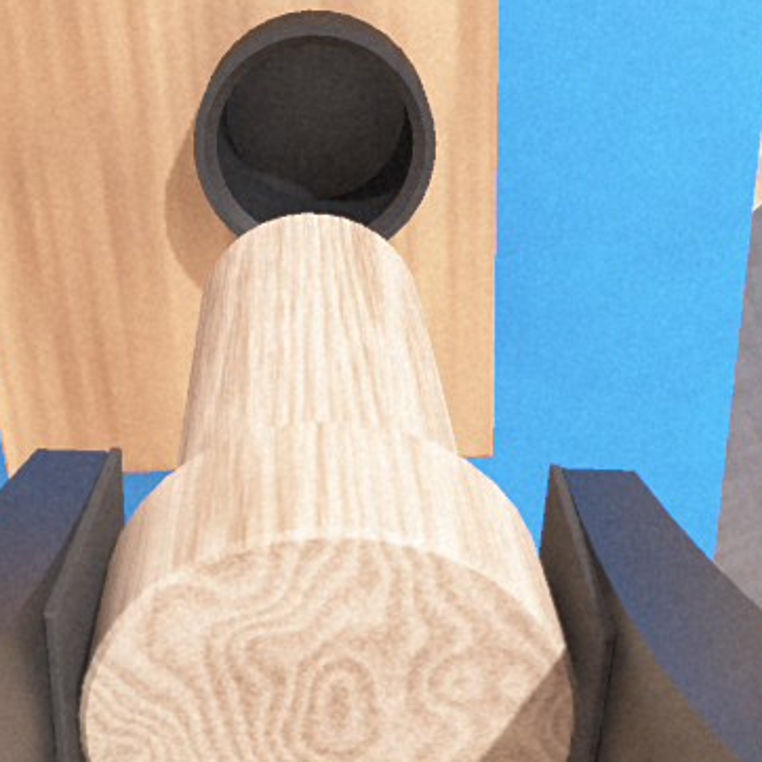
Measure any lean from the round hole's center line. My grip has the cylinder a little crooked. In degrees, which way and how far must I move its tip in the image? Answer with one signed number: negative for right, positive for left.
-2°

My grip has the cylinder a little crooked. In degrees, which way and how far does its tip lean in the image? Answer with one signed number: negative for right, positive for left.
2°

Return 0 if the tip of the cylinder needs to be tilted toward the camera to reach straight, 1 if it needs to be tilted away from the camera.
1

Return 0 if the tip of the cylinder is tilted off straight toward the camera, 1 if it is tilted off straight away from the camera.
0

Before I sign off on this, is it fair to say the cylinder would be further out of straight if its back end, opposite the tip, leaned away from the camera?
Yes

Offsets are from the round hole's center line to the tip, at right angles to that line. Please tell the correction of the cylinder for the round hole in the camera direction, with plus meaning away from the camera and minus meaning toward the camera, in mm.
-10 mm

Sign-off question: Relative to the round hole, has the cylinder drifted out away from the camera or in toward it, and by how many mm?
Out away from the camera, 10 mm
